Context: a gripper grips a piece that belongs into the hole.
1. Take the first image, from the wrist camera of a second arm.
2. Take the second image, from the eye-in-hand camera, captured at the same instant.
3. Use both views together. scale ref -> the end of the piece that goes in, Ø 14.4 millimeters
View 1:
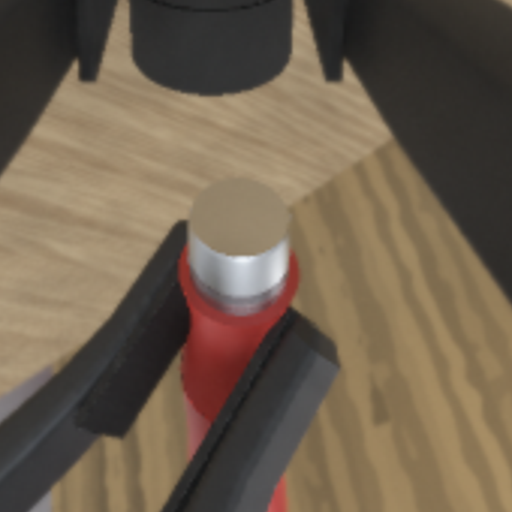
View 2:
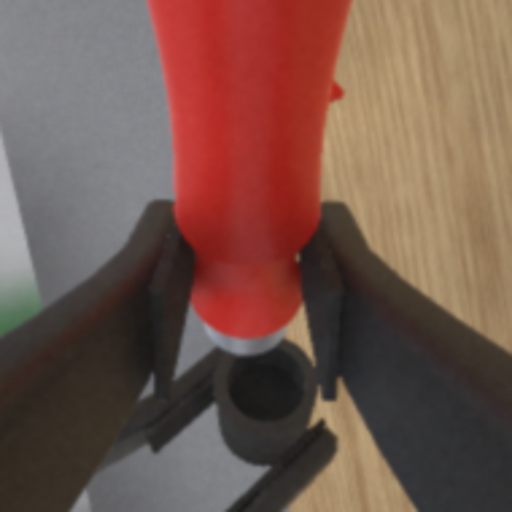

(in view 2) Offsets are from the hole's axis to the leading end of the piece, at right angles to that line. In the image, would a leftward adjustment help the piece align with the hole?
No
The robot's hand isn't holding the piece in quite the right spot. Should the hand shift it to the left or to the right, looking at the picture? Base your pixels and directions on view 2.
It should shift it to the right.
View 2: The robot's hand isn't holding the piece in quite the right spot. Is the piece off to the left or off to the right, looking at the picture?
It's off to the left.
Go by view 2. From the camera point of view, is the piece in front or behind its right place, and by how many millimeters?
Behind, 1 mm
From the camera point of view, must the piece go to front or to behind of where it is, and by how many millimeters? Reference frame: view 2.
To front, 1 mm
